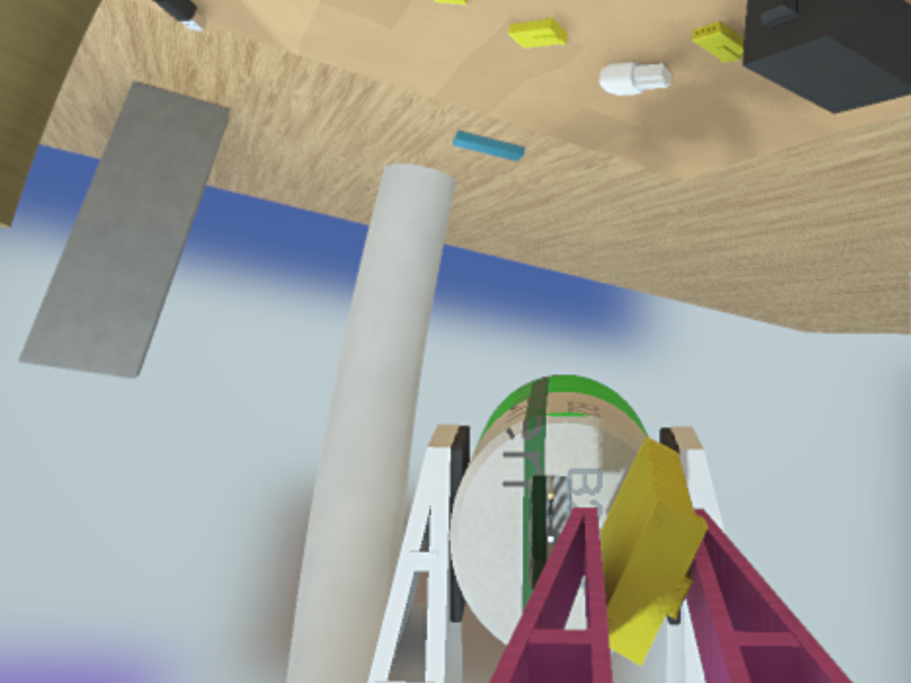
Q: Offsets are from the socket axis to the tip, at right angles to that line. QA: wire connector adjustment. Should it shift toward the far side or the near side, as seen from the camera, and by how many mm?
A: Far side, 5 mm
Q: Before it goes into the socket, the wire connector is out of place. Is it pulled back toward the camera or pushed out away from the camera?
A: Pulled back
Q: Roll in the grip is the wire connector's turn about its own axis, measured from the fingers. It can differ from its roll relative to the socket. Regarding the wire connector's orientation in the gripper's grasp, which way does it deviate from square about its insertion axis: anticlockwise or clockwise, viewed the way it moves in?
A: Clockwise
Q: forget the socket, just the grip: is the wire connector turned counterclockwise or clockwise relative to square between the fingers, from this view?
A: clockwise
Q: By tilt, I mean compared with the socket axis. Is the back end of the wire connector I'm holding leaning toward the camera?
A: No.
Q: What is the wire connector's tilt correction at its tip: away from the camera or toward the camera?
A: The tip needs 3° away from the camera.
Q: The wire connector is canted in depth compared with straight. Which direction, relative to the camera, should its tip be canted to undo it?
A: Away from the camera
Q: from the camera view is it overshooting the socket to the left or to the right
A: to the right
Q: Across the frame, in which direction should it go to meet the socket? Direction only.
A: left
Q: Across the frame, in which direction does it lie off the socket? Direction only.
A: right
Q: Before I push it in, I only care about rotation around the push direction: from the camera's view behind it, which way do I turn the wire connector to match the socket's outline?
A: Counterclockwise
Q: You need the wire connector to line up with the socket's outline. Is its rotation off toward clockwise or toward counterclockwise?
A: It's off toward clockwise.
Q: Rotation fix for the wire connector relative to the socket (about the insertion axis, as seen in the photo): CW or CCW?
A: CCW
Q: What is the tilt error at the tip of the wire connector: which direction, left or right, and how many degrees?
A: Right, 4°
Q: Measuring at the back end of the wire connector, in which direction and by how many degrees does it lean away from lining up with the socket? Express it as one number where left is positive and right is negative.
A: +4°
